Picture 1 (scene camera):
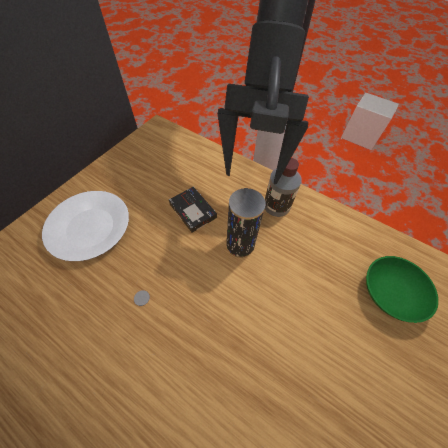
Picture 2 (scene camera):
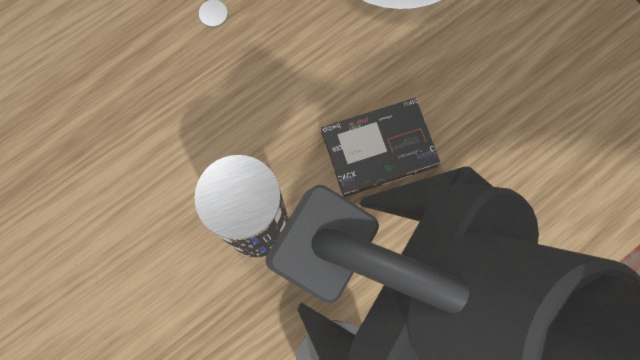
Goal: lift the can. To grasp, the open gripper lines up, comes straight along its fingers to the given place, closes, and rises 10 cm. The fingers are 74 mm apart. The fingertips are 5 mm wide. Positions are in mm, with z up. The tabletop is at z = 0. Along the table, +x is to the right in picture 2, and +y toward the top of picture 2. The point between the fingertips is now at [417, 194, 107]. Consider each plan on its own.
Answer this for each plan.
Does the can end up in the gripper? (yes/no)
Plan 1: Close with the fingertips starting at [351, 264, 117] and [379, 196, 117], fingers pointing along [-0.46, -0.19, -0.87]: yes
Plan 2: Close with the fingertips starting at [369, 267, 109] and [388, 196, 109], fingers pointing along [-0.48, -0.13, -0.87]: no
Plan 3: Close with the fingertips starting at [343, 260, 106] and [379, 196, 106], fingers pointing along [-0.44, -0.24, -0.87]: yes
